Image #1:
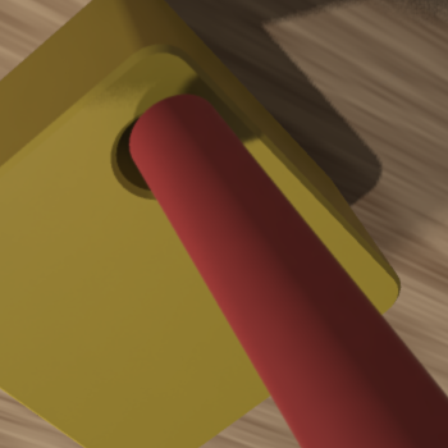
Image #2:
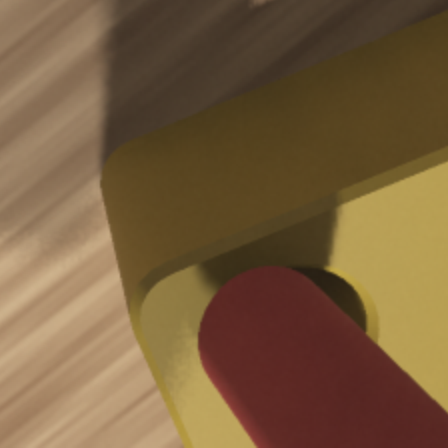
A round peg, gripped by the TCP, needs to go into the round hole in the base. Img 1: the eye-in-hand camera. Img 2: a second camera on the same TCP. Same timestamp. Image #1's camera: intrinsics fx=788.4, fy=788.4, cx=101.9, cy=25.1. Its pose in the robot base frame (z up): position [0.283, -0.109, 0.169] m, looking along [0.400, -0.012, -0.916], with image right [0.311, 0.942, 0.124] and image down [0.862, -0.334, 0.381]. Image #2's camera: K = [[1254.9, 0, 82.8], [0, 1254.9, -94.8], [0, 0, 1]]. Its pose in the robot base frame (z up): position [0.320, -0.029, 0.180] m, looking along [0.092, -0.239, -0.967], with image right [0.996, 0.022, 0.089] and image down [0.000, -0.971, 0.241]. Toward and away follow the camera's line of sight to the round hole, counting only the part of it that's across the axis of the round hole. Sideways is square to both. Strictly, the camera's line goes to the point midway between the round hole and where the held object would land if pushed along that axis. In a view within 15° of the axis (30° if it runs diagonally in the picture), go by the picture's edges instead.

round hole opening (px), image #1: (164, 154)
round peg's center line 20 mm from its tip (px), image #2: (343, 426)
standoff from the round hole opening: 3 mm
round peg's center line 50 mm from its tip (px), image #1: (357, 400)
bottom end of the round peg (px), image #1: (174, 135)
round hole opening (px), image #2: (301, 335)
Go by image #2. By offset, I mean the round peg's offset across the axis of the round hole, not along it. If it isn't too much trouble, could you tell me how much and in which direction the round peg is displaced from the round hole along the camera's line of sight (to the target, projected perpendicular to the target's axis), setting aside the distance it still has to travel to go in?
4 mm toward the camera
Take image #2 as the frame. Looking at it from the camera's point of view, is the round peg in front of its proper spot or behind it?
front
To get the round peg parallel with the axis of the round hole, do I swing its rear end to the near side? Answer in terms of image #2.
no
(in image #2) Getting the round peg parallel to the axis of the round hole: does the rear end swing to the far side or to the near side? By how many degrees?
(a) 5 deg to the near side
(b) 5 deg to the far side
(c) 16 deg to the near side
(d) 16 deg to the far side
b
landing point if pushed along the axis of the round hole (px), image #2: (257, 316)
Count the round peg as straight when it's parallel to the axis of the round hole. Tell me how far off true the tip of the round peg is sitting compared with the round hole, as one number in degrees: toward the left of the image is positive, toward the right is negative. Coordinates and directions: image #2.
10°
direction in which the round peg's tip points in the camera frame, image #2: [-0.22, -0.09, 0.97]
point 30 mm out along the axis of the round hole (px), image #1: (209, 277)
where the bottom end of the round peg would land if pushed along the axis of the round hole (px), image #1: (170, 124)
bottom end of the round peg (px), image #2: (265, 334)
